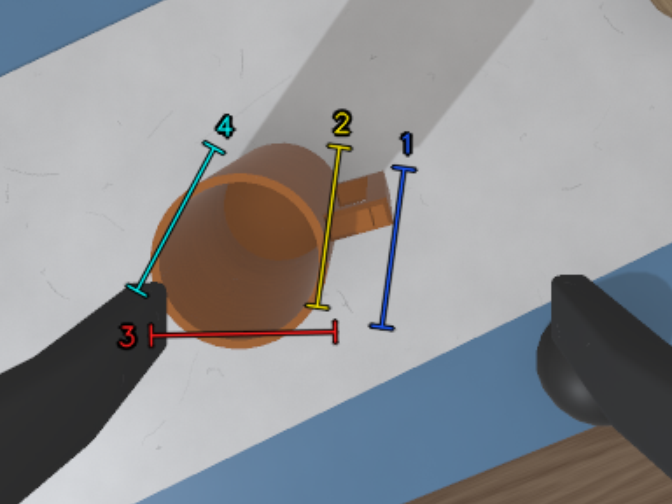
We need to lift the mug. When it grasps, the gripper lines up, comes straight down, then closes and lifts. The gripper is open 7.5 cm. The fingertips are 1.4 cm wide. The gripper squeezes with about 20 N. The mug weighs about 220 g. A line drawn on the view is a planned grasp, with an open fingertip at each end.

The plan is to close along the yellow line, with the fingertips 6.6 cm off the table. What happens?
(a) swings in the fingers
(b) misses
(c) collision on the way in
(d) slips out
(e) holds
e
